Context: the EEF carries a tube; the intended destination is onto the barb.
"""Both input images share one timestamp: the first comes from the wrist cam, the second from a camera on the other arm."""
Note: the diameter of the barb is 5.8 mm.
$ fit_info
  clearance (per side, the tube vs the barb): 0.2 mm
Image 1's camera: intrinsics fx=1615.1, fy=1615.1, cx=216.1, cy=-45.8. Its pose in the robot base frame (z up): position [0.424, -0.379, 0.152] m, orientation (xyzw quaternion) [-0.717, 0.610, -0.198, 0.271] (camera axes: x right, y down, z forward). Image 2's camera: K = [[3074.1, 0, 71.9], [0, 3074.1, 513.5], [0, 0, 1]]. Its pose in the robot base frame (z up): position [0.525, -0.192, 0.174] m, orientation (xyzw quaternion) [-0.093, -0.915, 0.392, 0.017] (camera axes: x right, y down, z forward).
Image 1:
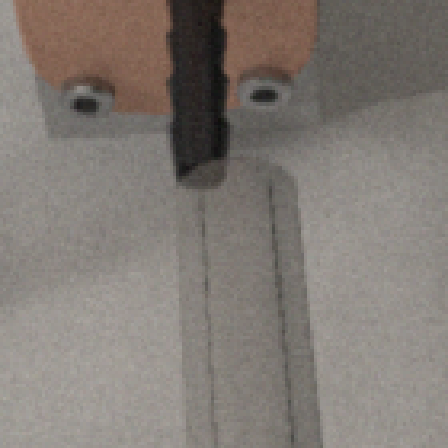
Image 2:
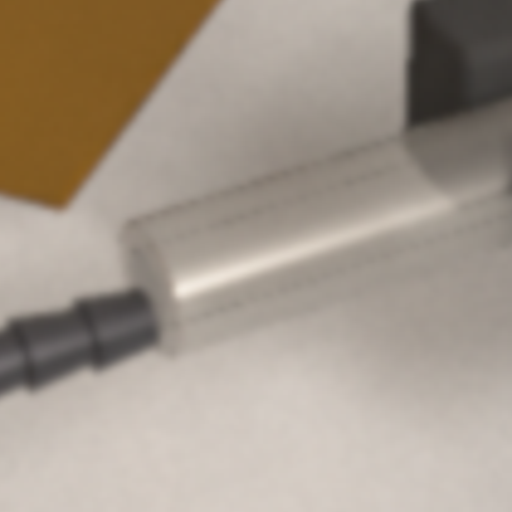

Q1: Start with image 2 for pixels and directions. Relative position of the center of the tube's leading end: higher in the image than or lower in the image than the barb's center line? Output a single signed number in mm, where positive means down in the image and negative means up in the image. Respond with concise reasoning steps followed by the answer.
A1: Leading end at [147, 290], barb at [147, 317]
Gap along the axis ≈ 1.2 mm
Pushed straight on, it lands at [131, 295]
Its miss has a component of 25.8 px up in the image
Scale that way ≈ 13.82 px/mm
Offset = 25.8 / 13.82 = 1.9 mm
Final answer: -1.9
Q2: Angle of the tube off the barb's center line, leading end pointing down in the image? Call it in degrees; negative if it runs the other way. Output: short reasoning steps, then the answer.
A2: Leading end at [147, 290]
20 mm back along its center line: [390, 211]
If it were straight, that would be at [393, 216]
The difference has a component of 5.8 px up in the image
At about 13.44 px/mm, that's 5.8 / 13.44 = 0.4 mm
Its tail end leans asin(0.4 / 20) = 1° that way, so its leading end points down in the image
Final answer: 1
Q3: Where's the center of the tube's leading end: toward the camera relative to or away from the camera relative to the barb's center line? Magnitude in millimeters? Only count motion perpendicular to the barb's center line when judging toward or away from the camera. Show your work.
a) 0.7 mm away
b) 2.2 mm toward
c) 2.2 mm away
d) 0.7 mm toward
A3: Image 2: leading end at [147, 290], barb at [147, 317]
Image 1: leading end at [235, 188], barb at [201, 176]
Let g be the gap along the axis, d the offset away from image 2's camera, and s the offset downward in image 2
s ≈ -1.9 mm
In image 2 it looks 0.5 mm out along the axis: 0.96 g - 0.29 d = 0.5
In image 1 it looks 2.9 mm across the axis (right is positive): 0.77 d - 0.64 s = 2.9
Solving: g = 1.2 mm, d = 2.2 mm
Final answer: c
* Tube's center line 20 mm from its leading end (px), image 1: [251, 407]
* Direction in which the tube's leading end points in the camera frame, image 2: [-0.91, 0.31, -0.26]
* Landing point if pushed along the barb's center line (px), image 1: [234, 175]
